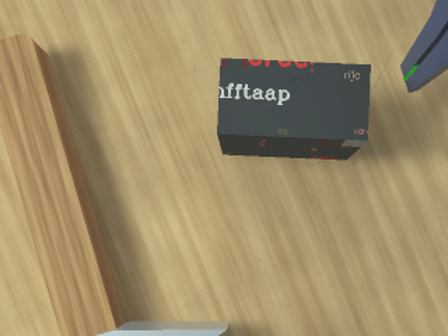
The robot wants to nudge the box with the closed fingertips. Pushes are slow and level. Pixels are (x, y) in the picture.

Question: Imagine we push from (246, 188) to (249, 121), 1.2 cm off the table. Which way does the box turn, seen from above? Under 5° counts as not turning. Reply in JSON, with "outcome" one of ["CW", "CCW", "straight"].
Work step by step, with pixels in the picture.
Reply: In the picture, it goes mostly up.
The center of mass is at (289, 114). Projected to the push's height, it's at (287, 121).
The push's line passes left of the center of mass.
Pushing up, left of the center of mass, turns it clockwise.
Answer: {"outcome": "CW"}
